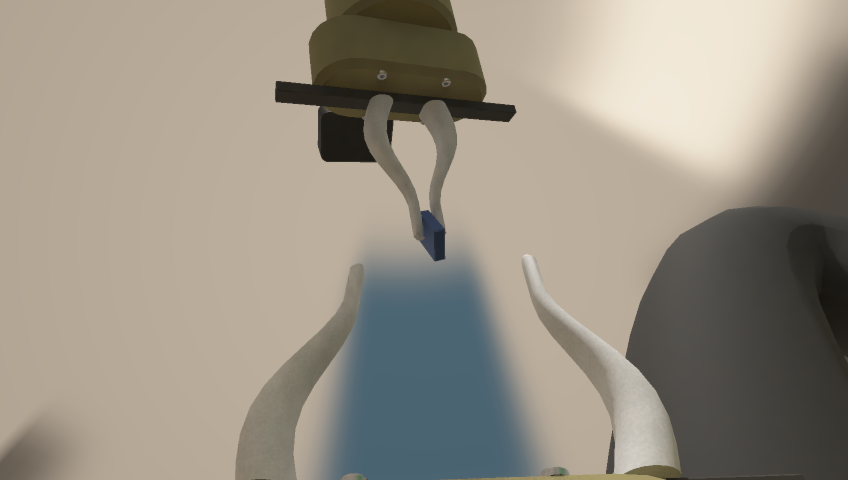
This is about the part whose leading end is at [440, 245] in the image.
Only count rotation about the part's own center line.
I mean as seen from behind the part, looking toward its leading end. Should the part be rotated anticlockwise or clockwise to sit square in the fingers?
anticlockwise
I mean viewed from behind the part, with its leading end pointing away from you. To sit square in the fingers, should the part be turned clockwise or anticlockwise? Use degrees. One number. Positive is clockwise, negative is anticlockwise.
-11
